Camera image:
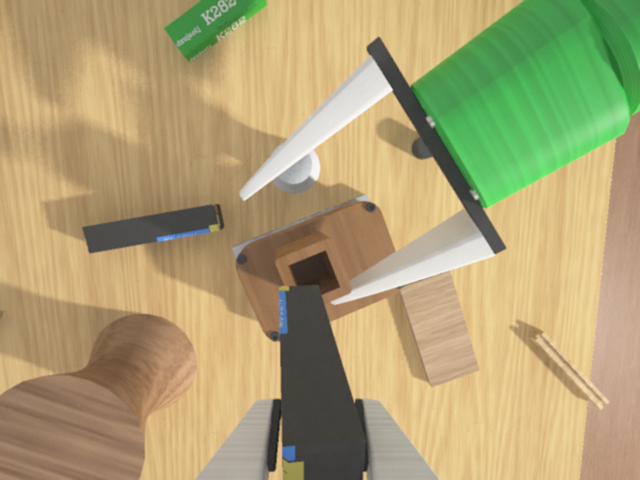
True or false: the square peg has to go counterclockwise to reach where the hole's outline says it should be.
True.
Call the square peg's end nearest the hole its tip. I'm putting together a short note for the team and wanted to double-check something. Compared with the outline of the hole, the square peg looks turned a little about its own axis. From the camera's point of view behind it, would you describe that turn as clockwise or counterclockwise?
Clockwise
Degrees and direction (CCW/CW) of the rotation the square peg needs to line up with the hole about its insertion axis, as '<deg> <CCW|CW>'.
21 CCW
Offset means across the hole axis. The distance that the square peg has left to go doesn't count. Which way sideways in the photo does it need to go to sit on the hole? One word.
right
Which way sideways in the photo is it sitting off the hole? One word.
left
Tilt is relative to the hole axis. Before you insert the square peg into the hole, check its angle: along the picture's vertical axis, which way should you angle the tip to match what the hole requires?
Down
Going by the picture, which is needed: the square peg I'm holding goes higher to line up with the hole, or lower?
higher
